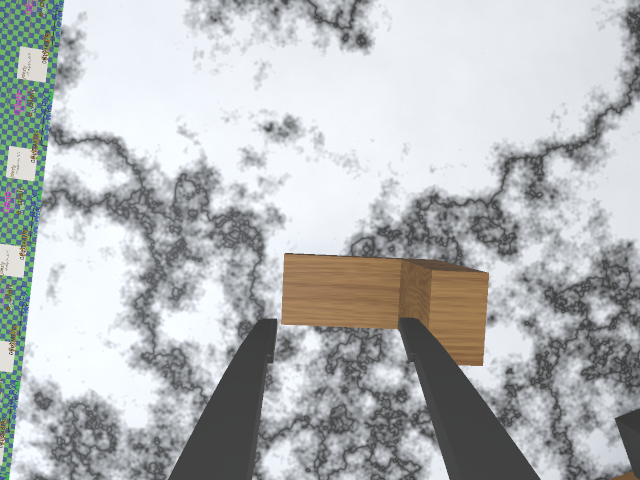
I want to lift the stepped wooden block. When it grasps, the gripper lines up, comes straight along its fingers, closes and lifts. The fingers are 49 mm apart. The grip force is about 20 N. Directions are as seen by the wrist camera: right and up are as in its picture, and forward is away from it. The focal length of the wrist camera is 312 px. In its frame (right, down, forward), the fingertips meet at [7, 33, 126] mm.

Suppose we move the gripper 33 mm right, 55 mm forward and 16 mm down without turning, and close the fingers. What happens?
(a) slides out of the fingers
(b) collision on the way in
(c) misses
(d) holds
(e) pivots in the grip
b

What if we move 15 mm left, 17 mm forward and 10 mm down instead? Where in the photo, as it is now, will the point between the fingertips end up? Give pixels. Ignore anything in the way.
[302, 334]
